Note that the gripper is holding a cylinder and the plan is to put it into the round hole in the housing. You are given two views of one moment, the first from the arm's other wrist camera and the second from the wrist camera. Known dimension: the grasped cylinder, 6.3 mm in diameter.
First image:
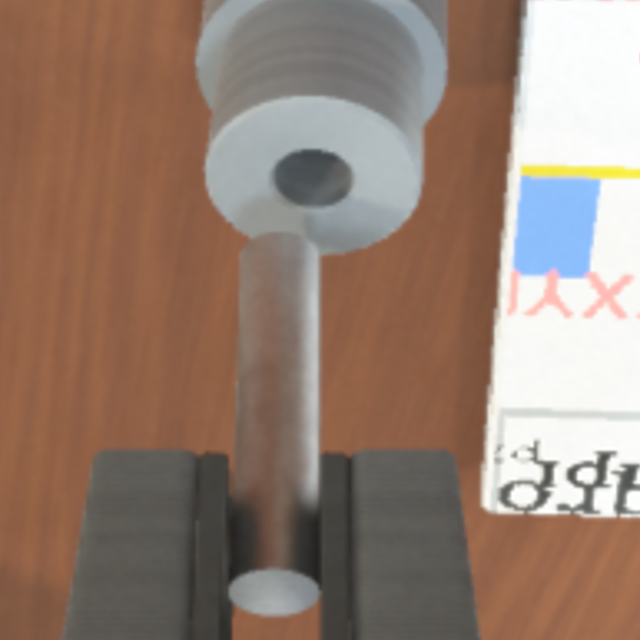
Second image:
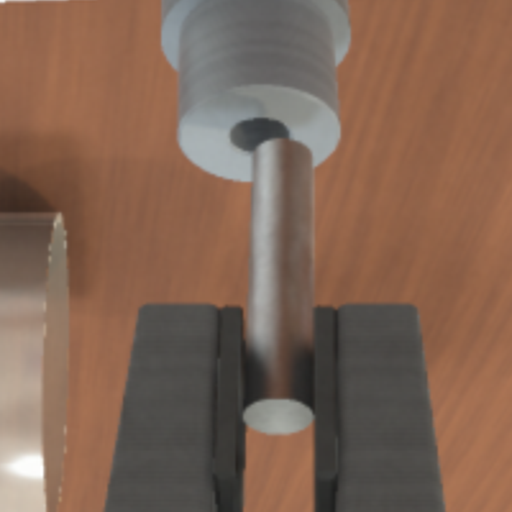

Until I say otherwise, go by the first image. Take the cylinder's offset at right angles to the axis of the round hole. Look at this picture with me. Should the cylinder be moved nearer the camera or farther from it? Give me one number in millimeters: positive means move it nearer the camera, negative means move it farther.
+3.6 mm
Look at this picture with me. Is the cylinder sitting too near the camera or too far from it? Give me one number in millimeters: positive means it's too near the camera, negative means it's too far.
-3.6 mm
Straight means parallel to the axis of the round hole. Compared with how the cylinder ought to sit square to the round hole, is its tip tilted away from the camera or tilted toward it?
Toward it
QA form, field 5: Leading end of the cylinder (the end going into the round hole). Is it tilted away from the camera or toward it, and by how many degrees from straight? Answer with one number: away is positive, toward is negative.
-4°
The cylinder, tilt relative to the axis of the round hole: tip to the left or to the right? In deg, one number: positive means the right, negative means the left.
-3
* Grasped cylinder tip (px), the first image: (280, 257)
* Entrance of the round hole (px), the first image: (313, 181)
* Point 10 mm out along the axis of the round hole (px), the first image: (306, 270)
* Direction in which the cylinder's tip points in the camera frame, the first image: [0.00, -0.74, 0.67]
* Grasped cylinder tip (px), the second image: (282, 158)
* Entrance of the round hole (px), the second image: (259, 137)
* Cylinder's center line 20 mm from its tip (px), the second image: (279, 319)
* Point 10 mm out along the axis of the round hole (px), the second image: (261, 215)
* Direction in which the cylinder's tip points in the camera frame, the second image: [0.00, -0.74, 0.67]
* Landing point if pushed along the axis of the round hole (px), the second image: (281, 117)
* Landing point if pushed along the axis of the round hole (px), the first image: (284, 211)
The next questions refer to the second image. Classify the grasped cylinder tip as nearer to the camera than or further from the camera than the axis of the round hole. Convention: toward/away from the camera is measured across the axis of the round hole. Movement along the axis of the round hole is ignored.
Nearer
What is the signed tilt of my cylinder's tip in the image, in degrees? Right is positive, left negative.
3°
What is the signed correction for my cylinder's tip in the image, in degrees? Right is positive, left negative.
-3°
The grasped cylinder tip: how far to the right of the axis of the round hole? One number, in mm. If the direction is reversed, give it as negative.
2.4
